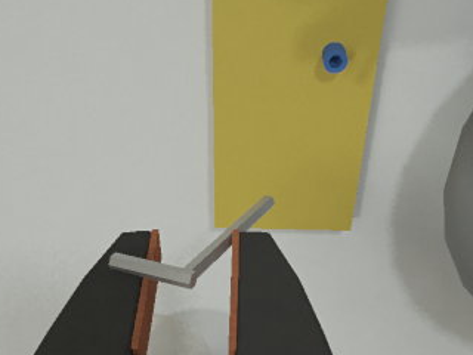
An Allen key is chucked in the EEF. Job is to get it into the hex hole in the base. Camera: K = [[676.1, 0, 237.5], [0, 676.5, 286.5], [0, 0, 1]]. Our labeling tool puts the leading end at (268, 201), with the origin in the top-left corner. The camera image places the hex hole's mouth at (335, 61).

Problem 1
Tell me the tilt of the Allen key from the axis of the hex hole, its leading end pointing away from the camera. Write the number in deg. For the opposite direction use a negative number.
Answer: 18
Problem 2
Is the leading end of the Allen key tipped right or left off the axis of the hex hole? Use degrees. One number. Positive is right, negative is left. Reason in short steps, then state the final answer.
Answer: Leading end at (268, 201)
30 mm back along its center line: (211, 254)
If it were straight, that would be at (271, 294)
The difference has a component of 53.0 px left
At about 5.36 px/mm, that's 53.0 / 5.36 = 9.9 mm
Its rear end leans asin(9.9 / 30) = 19° that way, so its leading end points right
So: 19
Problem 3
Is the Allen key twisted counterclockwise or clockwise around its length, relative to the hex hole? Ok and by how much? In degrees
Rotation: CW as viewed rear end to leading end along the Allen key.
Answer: Can't tell exactly from this view: somewhere between 19° clockwise and 9° counterclockwise. I'd look again from closer, or from another side.
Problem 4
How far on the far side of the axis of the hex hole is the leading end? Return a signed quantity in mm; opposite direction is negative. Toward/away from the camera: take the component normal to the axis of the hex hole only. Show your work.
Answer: Leading end at (268, 201), hex hole at (335, 61)
Gap along the axis ≈ 39.6 mm
Pushed straight in, it lands at (266, 113)
Its miss has a component of 41.3 px away from the camera
Scale that way ≈ 3.64 px/mm
Offset = 41.3 / 3.64 = 11.3 mm
So: 11.3
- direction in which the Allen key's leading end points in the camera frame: [0.39, -0.43, 0.82]
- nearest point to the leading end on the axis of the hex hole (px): (352, 144)
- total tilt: 26°
